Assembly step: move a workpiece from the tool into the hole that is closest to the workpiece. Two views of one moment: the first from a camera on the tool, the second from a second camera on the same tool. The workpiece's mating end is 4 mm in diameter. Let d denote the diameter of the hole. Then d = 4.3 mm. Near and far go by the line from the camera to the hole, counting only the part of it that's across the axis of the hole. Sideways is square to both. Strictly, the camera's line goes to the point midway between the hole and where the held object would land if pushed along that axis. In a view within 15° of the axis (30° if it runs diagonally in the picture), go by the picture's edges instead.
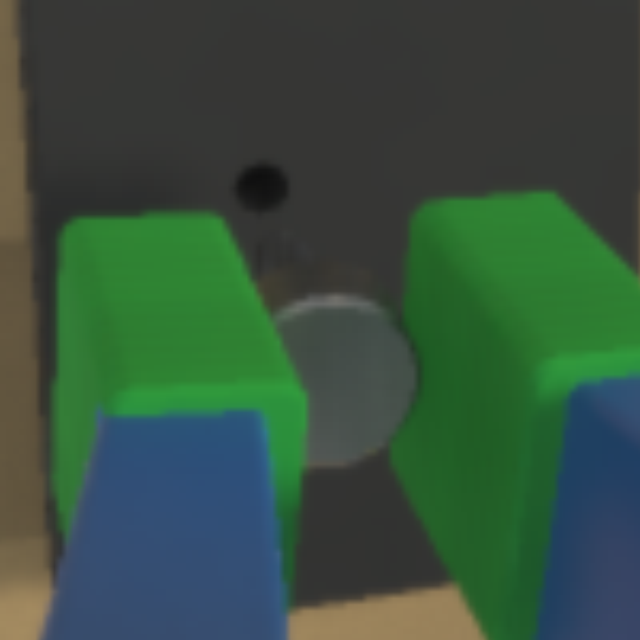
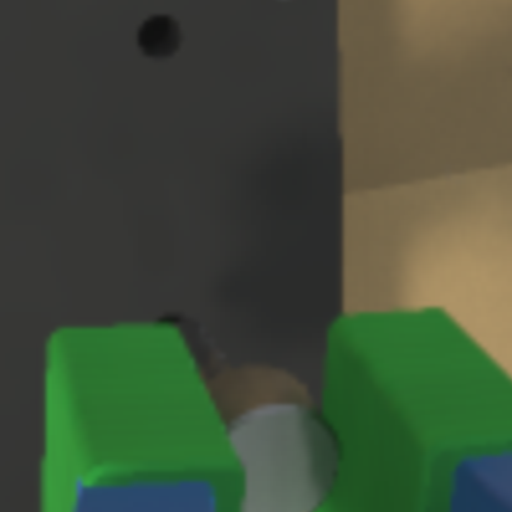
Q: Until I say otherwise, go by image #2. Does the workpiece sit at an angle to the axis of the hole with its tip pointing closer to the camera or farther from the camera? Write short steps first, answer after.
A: Tip at [185, 336]
20 mm back along its center line: [245, 432]
If it were straight, that would be at [226, 421]
The difference has a component of 18.8 px farther from the camera
At about 10.2 px/mm, that's 18.8 / 10.2 = 1.8 mm
Its tail end leans asin(1.8 / 20) = 5° that way, so its tip points closer to the camera
=> closer

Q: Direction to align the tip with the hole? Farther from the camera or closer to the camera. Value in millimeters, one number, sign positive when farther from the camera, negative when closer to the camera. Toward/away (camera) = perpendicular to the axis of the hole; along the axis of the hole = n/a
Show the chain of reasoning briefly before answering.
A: Image #2: tip at [185, 336], hole at [172, 334]
Image #1: tip at [279, 252], hole at [261, 188]
Let g be the gap along the axis, d the offset away from image #2's camera, and s the offset to the right in image #2
s ≈ 1.0 mm
In image #2 it looks 0.7 mm out along the axis: 0.4 g + 0.91 d - 0.01 s = 0.7
In image #1 it looks 5.1 mm out along the axis: 0.4 g - 0.92 d - 0.06 s = 5.1
Solving: g = 7.3 mm, d = -2.4 mm
=> +2.4
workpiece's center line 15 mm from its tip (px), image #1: [304, 320]
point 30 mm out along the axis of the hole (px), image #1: [347, 342]
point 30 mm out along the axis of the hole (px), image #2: [232, 463]
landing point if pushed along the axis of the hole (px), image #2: [172, 310]
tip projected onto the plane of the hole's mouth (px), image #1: [261, 219]

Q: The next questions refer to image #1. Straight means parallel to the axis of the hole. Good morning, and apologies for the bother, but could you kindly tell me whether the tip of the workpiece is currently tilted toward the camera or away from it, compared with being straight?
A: Away

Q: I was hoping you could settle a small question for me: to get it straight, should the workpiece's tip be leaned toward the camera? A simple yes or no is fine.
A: Yes
